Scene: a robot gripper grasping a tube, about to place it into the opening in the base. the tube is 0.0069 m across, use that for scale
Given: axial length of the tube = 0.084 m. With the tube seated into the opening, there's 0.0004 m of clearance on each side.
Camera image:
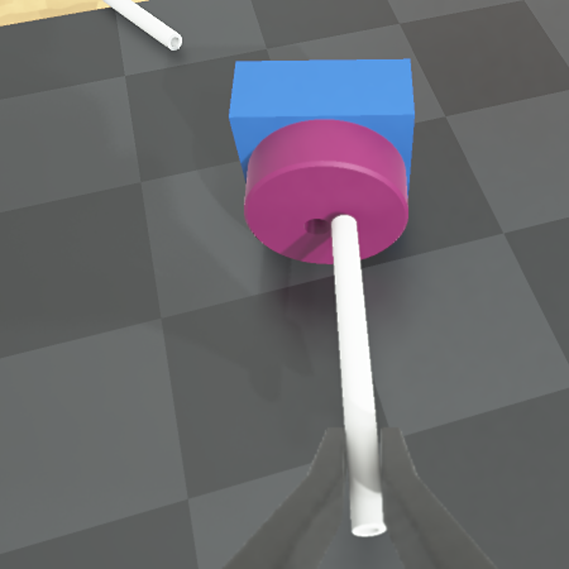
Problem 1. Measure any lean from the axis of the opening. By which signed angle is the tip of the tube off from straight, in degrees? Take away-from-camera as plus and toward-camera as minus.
+7°
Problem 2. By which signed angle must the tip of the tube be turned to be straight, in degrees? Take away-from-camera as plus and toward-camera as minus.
-7°
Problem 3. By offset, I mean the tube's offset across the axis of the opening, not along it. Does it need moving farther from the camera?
Yes.
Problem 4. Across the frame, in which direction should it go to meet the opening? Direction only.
left
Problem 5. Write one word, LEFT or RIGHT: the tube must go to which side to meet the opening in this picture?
LEFT
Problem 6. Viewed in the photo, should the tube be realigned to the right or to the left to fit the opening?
Left
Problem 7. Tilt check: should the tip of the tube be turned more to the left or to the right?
right
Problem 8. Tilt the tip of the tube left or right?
Right
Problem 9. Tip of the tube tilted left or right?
Left
